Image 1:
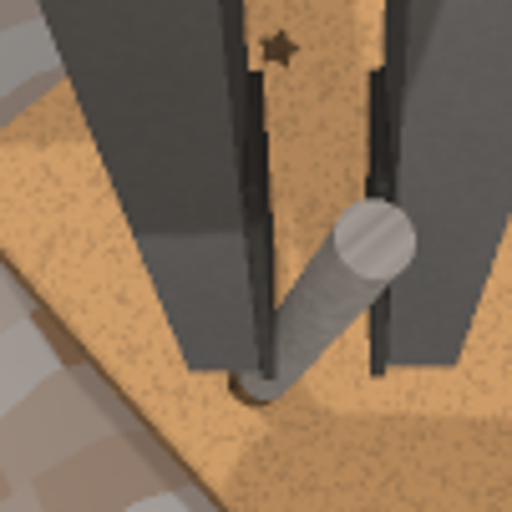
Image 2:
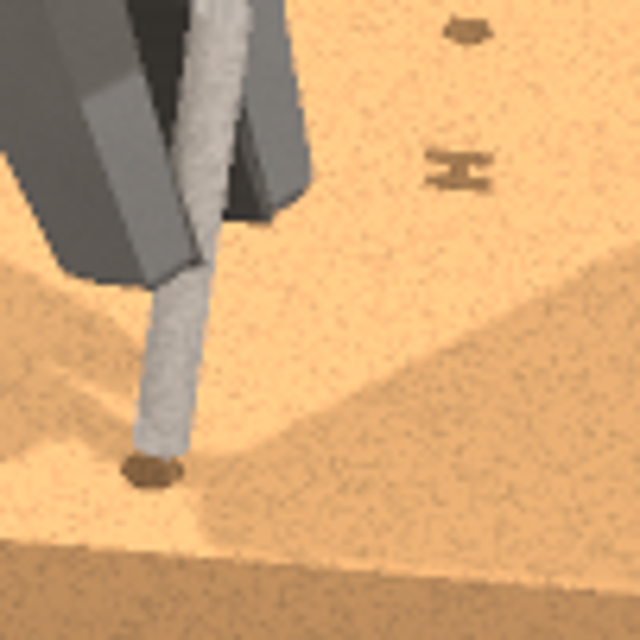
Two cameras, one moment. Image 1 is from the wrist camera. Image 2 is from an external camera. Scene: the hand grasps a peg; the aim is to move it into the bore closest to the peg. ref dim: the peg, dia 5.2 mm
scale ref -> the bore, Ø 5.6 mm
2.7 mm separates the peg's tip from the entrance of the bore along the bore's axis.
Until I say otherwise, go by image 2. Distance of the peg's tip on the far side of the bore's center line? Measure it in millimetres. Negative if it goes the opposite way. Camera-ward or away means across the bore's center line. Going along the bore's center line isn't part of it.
+1
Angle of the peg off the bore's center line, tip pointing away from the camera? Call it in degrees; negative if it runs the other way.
-5
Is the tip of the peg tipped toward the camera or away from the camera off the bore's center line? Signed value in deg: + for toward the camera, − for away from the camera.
+5
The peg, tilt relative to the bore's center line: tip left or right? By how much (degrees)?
left, 5 degrees
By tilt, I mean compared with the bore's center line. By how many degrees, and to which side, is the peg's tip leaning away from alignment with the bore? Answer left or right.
5 degrees, left
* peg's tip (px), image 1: [266, 374]
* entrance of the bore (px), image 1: [255, 379]
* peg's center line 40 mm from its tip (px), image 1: [362, 255]
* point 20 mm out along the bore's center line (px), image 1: [259, 333]
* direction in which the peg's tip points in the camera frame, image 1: [-0.22, 0.12, 0.97]
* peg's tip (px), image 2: [161, 441]
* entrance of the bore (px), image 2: [152, 470]
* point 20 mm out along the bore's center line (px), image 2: [158, 285]
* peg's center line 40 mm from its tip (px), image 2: [216, 44]
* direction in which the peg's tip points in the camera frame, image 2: [-0.12, 0.94, 0.31]
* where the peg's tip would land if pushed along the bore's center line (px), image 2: [160, 466]
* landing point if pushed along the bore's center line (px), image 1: [265, 379]
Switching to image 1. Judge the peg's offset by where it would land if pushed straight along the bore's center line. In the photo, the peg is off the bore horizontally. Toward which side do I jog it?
The left side
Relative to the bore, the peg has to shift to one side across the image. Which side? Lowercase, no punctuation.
left
